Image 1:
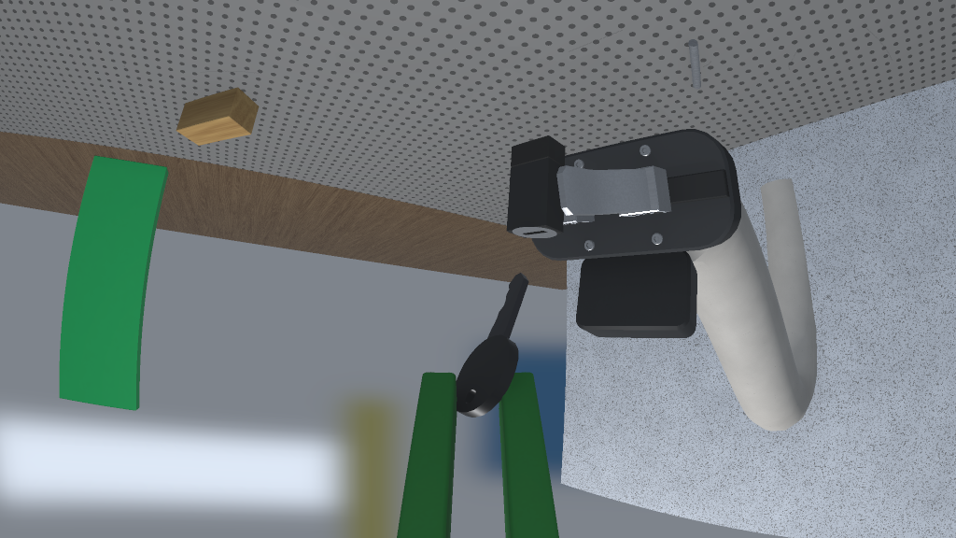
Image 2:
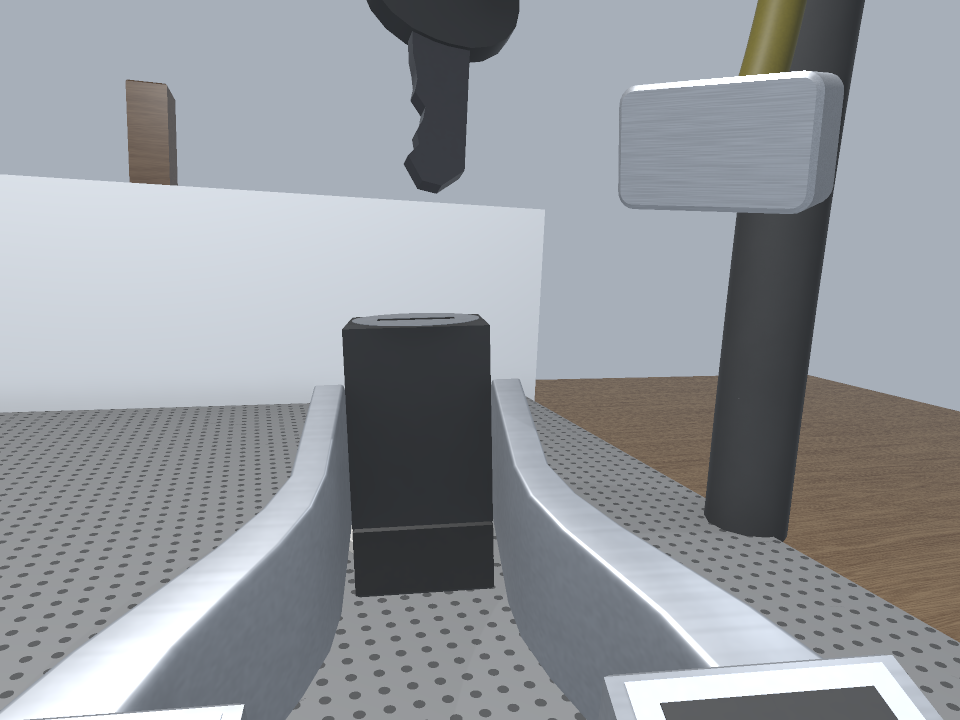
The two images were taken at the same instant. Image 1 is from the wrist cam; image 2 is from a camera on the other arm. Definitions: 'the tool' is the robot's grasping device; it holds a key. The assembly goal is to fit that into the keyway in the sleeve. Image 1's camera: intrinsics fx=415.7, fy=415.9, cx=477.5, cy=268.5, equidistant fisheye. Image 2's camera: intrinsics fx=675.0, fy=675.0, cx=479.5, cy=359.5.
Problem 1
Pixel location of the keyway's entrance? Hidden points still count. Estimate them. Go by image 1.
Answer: x=534, y=232
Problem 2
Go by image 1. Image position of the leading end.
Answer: x=520, y=275
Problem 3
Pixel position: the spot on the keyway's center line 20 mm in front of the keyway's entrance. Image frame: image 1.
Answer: x=530, y=296
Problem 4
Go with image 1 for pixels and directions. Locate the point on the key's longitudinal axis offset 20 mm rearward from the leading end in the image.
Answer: x=499, y=334
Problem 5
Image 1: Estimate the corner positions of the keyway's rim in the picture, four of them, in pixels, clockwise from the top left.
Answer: x=521, y=233, x=543, y=230, x=547, y=232, x=526, y=235
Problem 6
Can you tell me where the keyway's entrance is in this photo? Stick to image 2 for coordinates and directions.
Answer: x=416, y=319
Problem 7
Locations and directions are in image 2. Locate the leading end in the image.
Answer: x=429, y=187
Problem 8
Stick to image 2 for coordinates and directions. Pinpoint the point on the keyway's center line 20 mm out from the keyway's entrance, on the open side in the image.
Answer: x=409, y=132
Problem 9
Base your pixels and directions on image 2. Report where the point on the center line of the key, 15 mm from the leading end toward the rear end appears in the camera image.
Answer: x=435, y=87
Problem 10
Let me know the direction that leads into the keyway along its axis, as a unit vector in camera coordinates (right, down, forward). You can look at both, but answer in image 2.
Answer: [0.02, 0.99, 0.16]
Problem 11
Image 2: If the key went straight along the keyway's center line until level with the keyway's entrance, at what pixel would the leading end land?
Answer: x=433, y=311
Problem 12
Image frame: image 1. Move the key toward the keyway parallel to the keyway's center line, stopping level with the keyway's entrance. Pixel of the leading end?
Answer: x=523, y=225
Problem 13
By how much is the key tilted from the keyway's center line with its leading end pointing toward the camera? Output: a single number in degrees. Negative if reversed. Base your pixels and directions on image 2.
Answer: 29.0
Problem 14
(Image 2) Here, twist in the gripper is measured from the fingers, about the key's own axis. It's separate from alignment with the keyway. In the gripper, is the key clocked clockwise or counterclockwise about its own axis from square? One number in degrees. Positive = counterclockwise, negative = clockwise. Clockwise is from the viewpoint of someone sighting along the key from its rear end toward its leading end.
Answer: -34.8
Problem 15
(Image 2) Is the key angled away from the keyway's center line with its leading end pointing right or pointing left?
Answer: Left
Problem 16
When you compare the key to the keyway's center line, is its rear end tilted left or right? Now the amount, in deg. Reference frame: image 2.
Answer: 4.9° right
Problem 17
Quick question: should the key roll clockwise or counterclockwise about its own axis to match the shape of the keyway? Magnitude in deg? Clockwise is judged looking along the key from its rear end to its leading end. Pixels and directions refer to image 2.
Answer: 16.6° clockwise
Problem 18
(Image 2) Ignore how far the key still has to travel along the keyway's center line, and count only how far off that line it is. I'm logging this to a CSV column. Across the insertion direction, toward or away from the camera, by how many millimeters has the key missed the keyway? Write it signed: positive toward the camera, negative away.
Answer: -8.4
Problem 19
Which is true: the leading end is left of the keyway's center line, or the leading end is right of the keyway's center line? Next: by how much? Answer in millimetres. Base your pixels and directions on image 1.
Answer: 3.5 mm left
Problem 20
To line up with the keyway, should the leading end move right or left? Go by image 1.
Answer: Right
